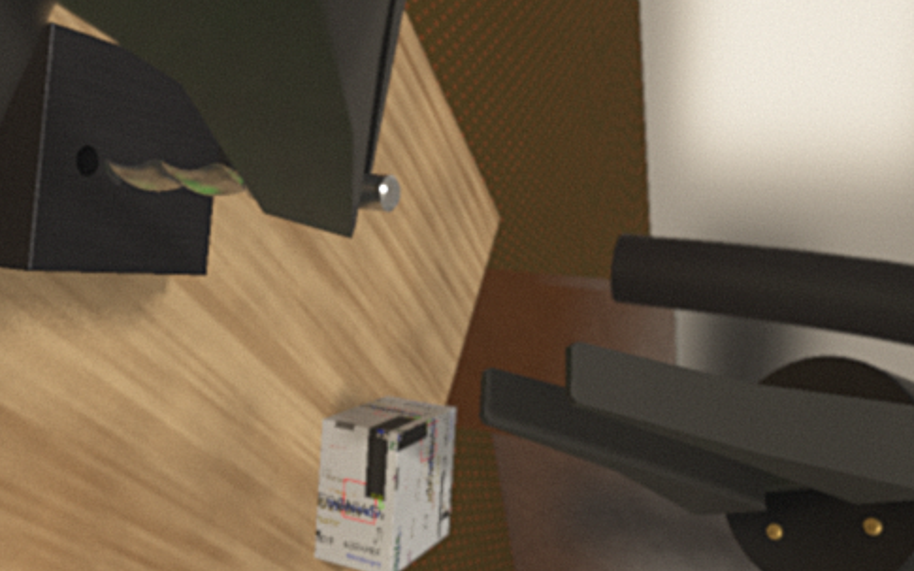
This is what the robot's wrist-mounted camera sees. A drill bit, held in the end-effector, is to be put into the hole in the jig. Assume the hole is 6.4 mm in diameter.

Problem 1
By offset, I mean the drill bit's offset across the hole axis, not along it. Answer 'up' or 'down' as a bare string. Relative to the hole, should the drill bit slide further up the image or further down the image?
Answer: up
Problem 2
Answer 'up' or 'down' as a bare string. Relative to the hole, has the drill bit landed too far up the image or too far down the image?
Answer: down
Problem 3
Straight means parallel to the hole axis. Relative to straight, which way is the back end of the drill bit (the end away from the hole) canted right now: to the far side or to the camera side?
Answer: Camera side
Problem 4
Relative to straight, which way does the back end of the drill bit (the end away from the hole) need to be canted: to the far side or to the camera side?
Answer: Far side
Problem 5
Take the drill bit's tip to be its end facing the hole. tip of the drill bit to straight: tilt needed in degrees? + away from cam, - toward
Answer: -3.3°
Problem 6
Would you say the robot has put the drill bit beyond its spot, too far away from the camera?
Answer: No
